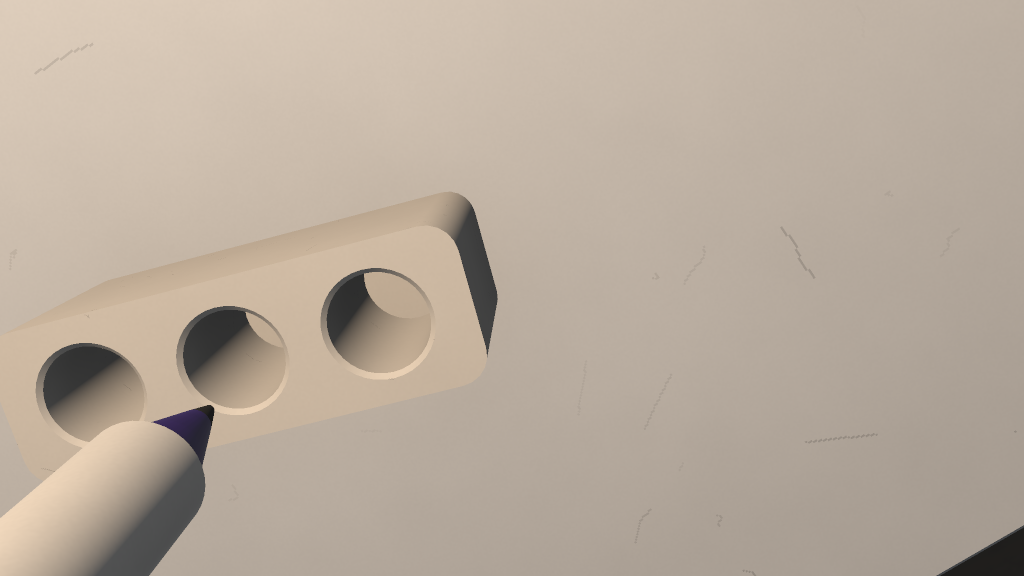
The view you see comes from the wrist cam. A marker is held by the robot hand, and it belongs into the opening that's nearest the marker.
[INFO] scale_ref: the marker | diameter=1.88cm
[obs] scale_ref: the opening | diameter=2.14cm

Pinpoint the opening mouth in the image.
x=232, y=361
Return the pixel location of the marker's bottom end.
x=209, y=409
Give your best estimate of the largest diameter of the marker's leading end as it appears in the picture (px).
11
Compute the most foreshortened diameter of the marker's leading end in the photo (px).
10
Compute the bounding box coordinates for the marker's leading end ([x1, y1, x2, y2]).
[204, 404, 214, 414]
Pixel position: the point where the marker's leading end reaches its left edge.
x=204, y=409
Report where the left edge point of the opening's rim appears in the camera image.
x=181, y=360
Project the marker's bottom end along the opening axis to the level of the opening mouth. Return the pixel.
x=253, y=363
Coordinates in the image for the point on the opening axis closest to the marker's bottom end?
x=186, y=407
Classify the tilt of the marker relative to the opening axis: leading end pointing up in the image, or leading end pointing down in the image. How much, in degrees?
0 degrees
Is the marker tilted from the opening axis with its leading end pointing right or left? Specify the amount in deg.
1 degree right
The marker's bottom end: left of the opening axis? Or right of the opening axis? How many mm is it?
4 mm right
